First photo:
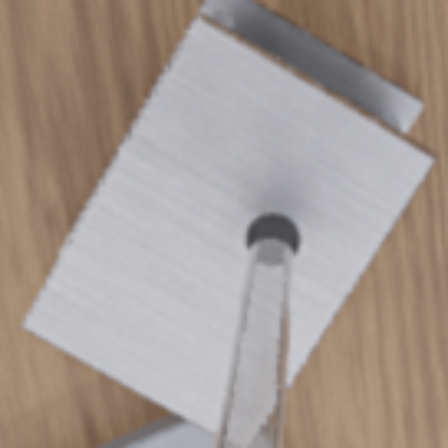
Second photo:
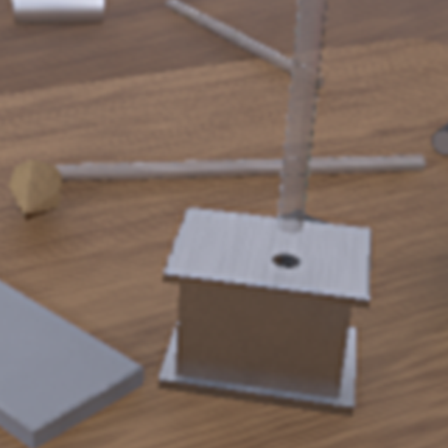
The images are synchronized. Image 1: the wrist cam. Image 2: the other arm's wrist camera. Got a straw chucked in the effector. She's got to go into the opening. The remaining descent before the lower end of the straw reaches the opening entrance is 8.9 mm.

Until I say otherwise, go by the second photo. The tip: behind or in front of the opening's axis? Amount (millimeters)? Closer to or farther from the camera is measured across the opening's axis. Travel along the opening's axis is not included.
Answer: 0.0 mm

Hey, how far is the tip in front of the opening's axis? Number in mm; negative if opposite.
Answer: 0.0

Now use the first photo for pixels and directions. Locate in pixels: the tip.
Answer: (270, 263)

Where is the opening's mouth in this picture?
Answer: (273, 240)

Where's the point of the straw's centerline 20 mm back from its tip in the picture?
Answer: (262, 323)

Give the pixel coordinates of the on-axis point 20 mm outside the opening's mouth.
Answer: (266, 295)

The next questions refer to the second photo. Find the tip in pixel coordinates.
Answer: (289, 227)

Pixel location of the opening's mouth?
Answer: (286, 260)

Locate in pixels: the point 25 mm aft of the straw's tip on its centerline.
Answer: (300, 126)

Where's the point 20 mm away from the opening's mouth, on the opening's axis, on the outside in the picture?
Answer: (294, 183)

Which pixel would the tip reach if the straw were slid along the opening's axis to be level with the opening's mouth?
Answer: (286, 260)

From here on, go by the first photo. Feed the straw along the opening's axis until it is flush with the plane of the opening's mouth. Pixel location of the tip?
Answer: (273, 240)
